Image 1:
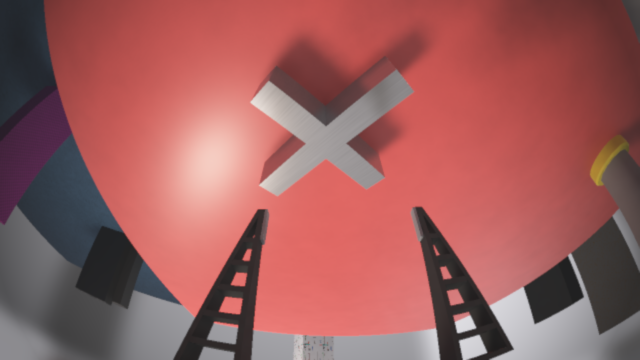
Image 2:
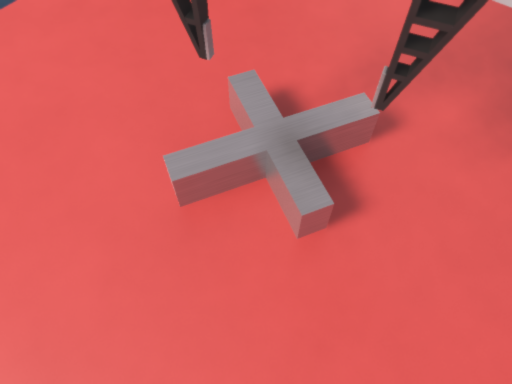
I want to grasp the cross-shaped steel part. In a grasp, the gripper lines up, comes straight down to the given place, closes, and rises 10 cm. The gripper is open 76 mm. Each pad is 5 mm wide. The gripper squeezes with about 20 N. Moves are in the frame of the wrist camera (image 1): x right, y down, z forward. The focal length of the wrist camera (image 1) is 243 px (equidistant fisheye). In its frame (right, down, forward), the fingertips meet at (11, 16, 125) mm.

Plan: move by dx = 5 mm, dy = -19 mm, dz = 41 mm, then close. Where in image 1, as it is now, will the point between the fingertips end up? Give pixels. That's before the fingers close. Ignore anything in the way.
(344, 175)

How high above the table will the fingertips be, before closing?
33 mm

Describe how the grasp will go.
The fingers miss it, and close on air.
